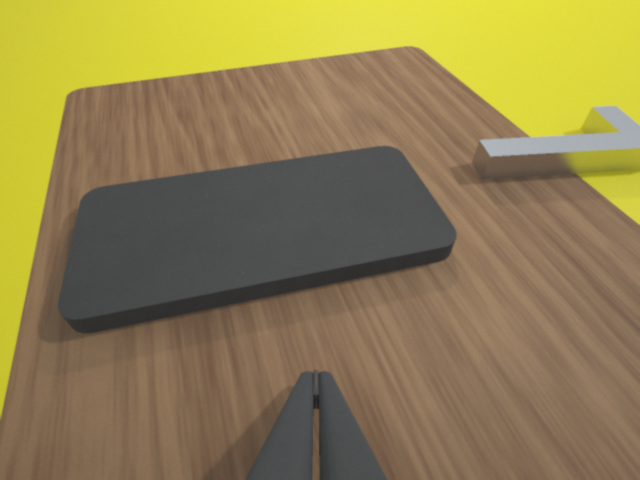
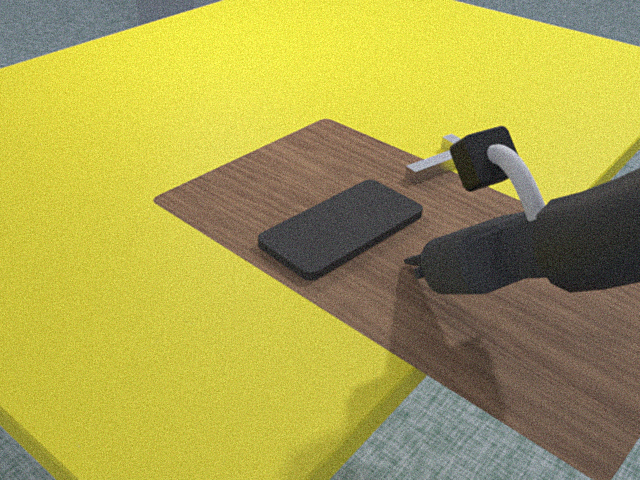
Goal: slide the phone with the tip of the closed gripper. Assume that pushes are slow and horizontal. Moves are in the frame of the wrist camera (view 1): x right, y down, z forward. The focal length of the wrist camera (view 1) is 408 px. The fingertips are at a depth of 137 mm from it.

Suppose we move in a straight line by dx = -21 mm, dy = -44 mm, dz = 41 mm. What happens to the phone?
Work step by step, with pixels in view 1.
The push goes from (316, 376) to (270, 245).
In view 1, it goes mostly up.
The center of mass is at (263, 222).
The push's line passes through the center of mass.
Pushing up, through the center of mass, slides it with almost no turn.
Answer: It slides along with almost no turn.

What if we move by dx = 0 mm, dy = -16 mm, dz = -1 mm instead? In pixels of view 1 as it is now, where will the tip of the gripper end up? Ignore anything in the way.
(316, 328)
